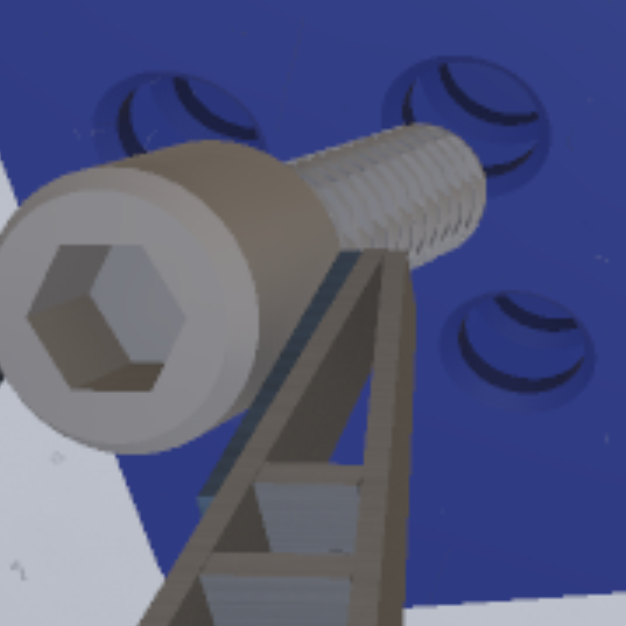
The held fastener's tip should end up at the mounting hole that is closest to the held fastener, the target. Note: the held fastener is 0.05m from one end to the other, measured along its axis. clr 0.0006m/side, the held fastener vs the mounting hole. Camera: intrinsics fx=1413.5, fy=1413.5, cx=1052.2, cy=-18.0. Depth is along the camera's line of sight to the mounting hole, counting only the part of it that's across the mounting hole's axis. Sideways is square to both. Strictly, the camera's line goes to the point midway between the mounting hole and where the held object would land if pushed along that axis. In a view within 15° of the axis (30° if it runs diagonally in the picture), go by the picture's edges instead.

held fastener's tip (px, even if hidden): (426, 187)
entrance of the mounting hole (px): (466, 128)
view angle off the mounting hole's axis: 34.6°
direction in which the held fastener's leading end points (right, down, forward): [0.09, -0.07, 0.99]

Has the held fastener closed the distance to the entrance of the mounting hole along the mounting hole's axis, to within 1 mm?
no
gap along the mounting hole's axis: 15 mm
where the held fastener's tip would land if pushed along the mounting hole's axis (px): (467, 123)

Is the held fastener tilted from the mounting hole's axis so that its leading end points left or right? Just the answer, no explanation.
right

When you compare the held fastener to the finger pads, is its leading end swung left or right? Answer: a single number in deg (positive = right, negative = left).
10.3

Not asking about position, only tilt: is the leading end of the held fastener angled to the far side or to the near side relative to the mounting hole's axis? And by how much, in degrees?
11.3° to the far side

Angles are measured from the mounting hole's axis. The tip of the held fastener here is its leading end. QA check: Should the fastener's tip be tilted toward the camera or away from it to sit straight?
The tip should be tilted 11.3° toward the camera.

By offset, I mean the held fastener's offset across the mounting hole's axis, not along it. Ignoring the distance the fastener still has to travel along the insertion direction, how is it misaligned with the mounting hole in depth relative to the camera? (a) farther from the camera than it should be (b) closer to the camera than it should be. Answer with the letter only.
b
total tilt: 21.6°
